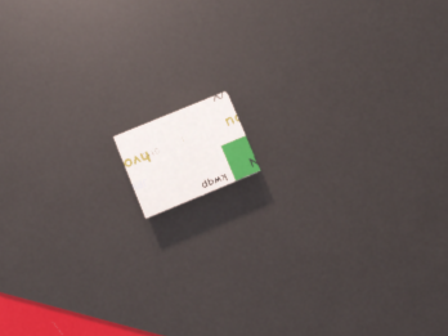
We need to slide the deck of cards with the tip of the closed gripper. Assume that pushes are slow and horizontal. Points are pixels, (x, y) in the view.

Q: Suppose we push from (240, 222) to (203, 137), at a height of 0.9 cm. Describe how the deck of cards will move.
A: It slides, and turns counterclockwise by about 35° (seen from above).

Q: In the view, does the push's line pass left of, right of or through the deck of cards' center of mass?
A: Right of it

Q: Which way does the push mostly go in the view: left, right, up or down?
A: up
